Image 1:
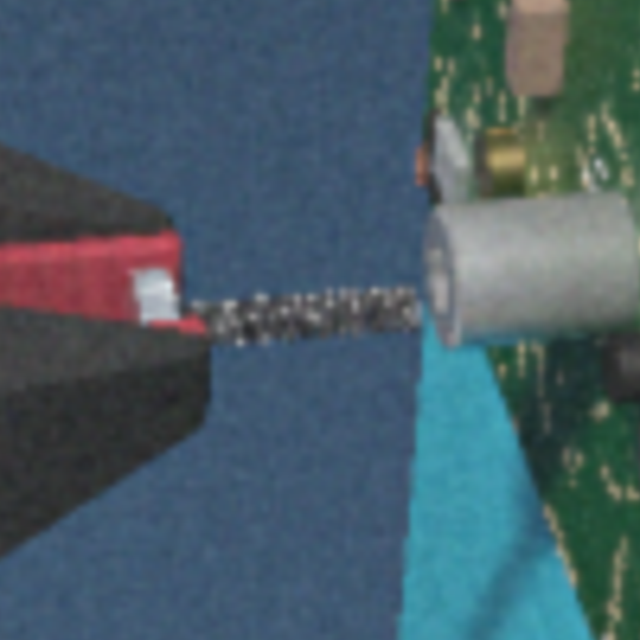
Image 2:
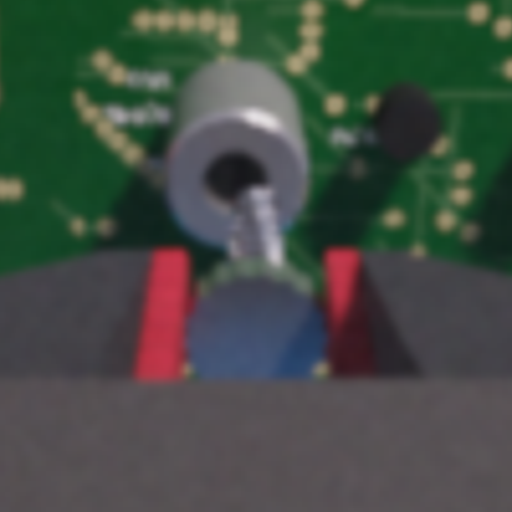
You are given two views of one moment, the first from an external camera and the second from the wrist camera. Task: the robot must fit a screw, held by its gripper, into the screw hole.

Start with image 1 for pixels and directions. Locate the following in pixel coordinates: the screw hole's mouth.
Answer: (439, 278)

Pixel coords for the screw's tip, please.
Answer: (414, 308)

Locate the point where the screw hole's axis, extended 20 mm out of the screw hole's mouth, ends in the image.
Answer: (197, 301)

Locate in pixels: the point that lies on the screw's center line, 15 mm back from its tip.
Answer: (232, 323)

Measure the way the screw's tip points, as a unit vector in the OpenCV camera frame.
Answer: [0.99, -0.08, 0.07]

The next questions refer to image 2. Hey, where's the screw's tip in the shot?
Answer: (255, 211)

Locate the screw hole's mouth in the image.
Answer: (235, 183)

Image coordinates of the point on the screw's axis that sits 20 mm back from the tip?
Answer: (255, 320)

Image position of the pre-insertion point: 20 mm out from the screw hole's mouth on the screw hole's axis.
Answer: (239, 285)

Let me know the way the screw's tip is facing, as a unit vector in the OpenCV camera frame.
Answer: [0.00, -0.46, 0.89]

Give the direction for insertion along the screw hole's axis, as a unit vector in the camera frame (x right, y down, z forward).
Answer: [-0.02, -0.46, 0.89]

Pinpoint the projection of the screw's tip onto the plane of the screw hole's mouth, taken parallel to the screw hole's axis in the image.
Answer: (255, 201)

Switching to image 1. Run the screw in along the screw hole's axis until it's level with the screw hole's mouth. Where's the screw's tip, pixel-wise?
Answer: (442, 305)

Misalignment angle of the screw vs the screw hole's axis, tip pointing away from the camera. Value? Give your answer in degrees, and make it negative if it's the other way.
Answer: -1

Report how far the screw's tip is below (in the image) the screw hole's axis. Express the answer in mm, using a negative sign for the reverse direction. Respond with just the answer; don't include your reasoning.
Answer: 2.2

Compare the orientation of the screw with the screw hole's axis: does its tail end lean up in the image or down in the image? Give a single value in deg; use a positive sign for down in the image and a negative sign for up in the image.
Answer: -1
